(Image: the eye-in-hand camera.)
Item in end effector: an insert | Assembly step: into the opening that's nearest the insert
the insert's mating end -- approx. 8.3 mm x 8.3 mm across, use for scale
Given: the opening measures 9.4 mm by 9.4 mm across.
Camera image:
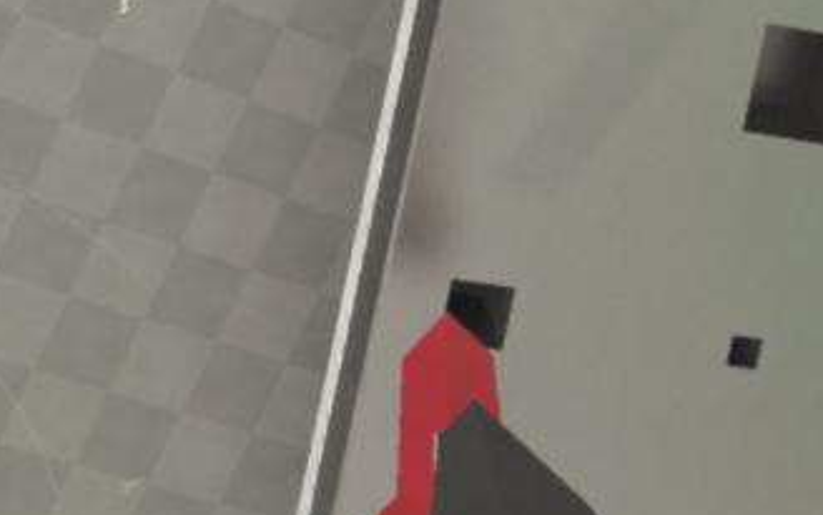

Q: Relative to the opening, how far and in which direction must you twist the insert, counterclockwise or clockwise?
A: Twist it 31.3° counterclockwise.

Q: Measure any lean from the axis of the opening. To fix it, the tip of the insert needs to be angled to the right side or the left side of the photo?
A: It needs to be angled to the left side.

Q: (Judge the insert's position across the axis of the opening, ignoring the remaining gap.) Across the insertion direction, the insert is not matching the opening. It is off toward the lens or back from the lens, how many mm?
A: Toward the lens, 5 mm.

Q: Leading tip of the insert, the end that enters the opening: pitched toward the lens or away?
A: Away

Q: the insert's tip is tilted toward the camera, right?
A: no

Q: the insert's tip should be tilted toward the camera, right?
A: yes

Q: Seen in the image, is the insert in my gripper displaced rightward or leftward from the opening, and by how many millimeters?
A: Leftward, 5 mm
